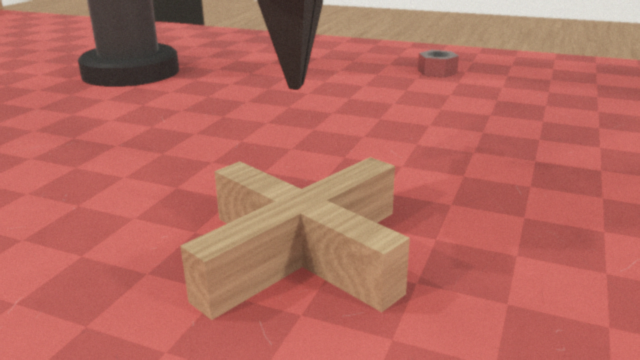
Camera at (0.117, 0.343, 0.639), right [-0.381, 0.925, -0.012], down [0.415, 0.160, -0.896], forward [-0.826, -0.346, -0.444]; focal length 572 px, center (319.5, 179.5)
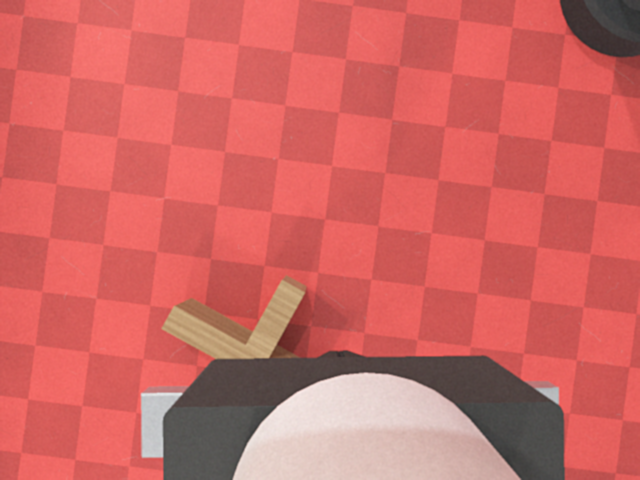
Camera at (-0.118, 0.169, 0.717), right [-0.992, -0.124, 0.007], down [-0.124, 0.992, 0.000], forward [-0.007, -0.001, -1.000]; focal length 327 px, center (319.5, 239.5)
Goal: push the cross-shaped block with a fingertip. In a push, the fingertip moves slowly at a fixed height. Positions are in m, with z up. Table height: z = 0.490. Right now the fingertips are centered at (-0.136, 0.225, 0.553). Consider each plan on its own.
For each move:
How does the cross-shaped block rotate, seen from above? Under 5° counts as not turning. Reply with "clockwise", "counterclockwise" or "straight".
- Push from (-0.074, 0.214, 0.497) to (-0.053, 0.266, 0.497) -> counterclockwise
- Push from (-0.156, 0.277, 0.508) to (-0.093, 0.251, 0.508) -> straight
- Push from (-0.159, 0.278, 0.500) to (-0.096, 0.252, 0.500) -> straight
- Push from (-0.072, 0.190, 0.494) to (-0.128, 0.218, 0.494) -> clockwise
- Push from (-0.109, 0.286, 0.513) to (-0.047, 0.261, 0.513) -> clockwise
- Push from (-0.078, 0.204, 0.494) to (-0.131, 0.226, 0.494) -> clockwise
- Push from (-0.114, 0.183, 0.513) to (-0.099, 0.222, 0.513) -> straight
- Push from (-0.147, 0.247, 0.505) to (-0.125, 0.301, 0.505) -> clockwise
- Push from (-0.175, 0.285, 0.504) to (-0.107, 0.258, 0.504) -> straight
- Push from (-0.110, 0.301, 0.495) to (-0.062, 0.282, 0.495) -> clockwise
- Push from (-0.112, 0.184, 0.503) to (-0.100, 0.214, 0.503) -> straight
